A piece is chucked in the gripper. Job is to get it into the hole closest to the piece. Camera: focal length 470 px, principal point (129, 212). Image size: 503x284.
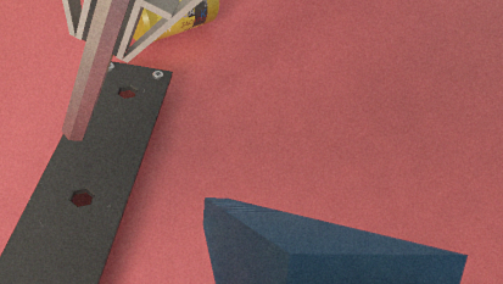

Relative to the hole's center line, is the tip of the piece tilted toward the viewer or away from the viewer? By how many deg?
away, 6°
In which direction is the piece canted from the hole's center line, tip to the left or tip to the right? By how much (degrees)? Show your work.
Tip at (73, 132)
30 mm back along its center line: (98, 54)
If it were straight, that would be at (62, 45)
The difference has a component of 34.1 px to the right
At about 3.98 px/mm, that's 34.1 / 3.98 = 8.6 mm
Its rear end leans asin(8.6 / 30) = 17° that way, so its tip points to the left
=> left, 17°
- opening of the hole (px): (81, 196)
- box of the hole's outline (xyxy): [70, 188, 93, 205]
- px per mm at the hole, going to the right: 2.8
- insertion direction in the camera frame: [0.00, 0.60, 0.80]
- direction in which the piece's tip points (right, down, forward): [-0.30, 0.53, 0.80]
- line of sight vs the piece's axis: 43°
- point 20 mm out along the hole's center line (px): (76, 157)
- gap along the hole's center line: 30.8 mm
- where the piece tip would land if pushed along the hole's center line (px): (81, 196)
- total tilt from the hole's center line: 18°
